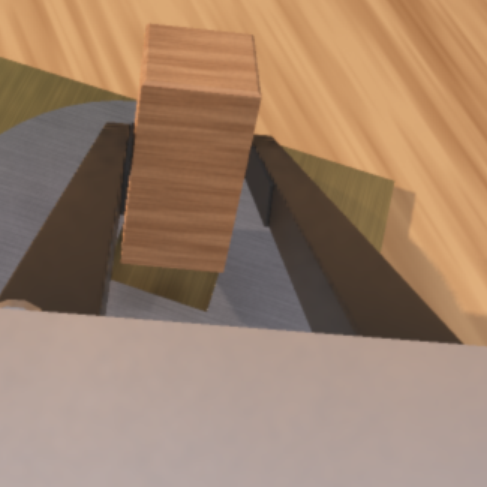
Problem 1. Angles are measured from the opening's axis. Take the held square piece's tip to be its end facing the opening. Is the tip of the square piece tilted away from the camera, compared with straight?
No
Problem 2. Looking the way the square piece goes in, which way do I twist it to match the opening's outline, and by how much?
Clockwise, 15.0°
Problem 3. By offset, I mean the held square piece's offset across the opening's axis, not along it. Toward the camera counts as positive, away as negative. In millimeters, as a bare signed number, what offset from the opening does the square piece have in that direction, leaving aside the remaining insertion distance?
2
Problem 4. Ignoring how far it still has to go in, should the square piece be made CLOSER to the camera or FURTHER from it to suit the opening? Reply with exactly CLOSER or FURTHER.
FURTHER
